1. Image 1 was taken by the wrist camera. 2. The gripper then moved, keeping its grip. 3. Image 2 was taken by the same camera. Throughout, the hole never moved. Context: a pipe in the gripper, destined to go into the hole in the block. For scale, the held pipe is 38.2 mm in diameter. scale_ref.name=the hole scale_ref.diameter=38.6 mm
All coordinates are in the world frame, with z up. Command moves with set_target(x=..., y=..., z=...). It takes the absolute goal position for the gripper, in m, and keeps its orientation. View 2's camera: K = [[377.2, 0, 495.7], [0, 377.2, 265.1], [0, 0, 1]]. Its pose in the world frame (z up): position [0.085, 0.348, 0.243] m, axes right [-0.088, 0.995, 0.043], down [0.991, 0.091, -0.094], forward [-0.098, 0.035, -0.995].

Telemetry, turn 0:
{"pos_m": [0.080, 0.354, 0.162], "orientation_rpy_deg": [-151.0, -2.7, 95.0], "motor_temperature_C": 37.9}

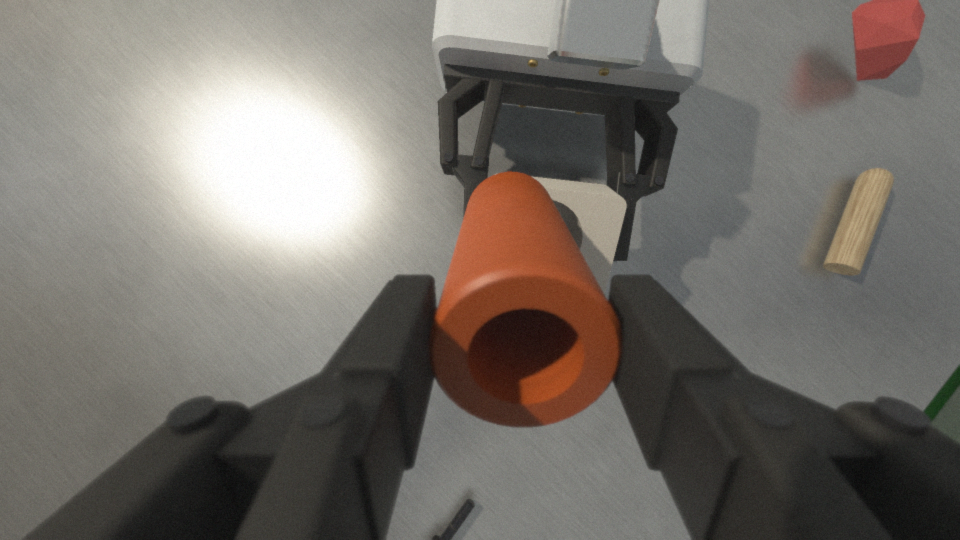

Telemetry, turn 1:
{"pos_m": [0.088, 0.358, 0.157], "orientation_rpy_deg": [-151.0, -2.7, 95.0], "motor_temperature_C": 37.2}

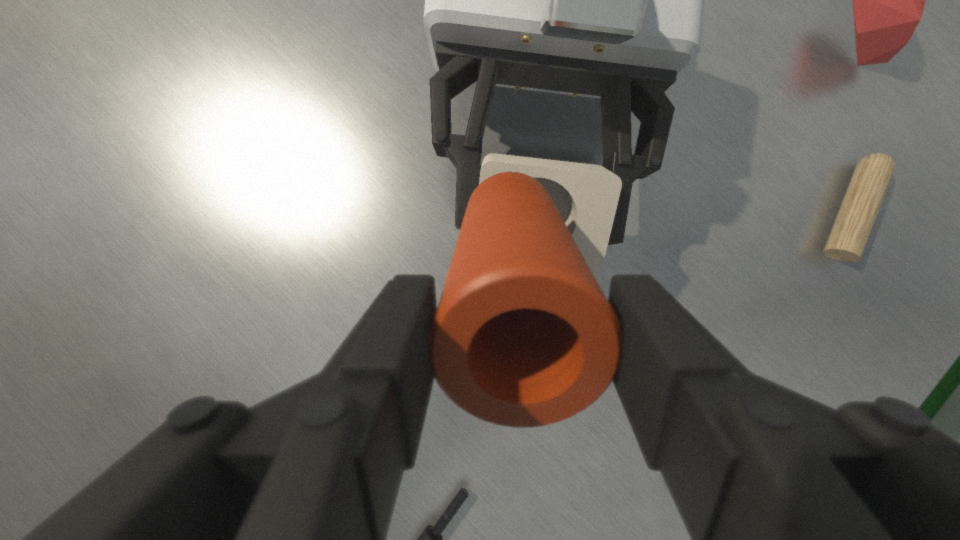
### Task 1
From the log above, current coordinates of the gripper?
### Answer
[0.088, 0.358, 0.157]
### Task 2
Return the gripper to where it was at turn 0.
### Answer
set_target(x=0.080, y=0.354, z=0.162)
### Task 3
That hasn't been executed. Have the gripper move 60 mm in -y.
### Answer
set_target(x=0.088, y=0.298, z=0.157)
